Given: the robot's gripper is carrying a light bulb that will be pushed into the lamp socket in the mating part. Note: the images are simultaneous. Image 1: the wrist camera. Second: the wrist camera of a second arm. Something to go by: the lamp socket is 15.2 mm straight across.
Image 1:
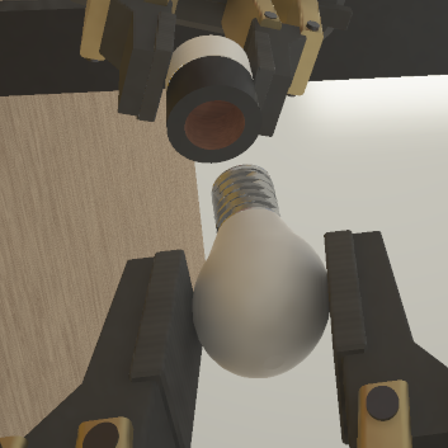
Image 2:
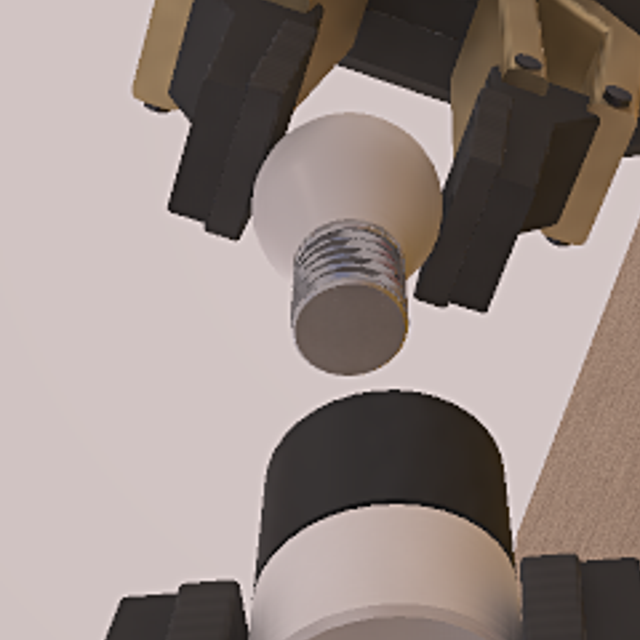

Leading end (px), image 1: [242, 186]
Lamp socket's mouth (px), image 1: [215, 125]
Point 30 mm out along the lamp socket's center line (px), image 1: [225, 206]
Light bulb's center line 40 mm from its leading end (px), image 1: [271, 348]
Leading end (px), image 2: [350, 330]
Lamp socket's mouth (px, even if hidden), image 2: [386, 484]
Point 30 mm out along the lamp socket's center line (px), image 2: [384, 310]
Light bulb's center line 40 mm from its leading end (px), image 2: [347, 172]
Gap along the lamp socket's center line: 25 mm
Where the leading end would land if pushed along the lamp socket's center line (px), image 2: [345, 477]
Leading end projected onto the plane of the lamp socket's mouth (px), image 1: [231, 122]
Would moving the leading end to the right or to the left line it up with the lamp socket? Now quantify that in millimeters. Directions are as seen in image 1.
Left, 4 mm
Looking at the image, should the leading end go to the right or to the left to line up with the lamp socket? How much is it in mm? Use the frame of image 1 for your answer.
Left, 4 mm
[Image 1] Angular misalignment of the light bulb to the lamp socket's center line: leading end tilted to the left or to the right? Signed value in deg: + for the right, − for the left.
-1
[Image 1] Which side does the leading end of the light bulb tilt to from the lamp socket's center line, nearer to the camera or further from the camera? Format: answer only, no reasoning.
Nearer
